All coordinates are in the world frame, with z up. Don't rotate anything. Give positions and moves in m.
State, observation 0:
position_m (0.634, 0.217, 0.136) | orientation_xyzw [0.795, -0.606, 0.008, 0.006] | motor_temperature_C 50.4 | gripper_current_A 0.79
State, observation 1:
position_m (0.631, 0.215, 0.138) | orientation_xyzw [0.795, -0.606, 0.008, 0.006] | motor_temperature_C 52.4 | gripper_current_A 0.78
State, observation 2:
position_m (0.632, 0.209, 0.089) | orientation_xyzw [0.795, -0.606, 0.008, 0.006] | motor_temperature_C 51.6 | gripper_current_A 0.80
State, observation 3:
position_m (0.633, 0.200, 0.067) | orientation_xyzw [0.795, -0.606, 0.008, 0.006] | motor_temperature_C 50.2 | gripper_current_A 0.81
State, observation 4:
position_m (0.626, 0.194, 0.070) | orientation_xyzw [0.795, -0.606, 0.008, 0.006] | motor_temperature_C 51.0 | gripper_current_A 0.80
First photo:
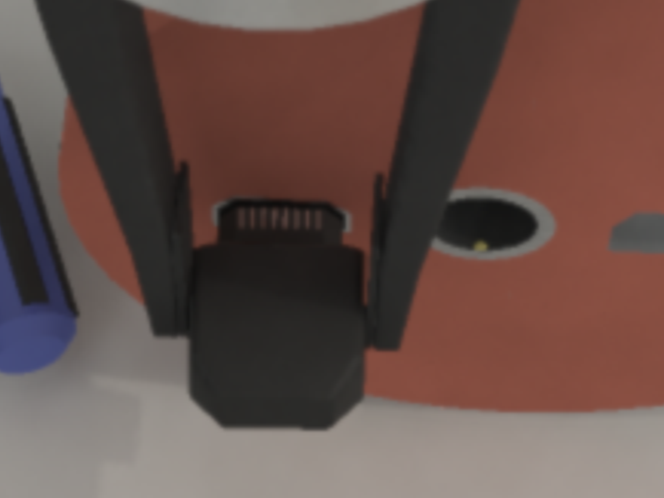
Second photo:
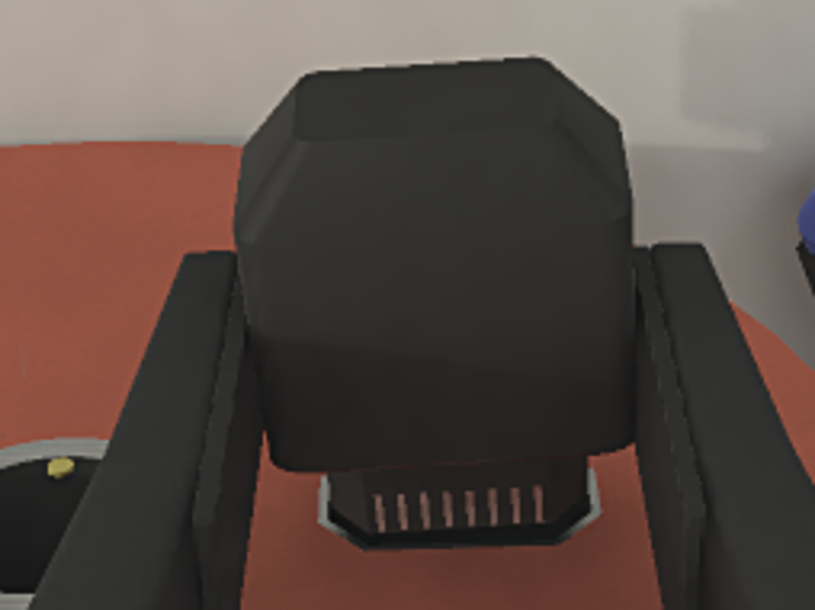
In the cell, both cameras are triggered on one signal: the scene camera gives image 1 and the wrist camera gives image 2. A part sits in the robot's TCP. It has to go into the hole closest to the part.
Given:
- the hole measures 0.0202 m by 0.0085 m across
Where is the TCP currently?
(0.626, 0.194, 0.070)
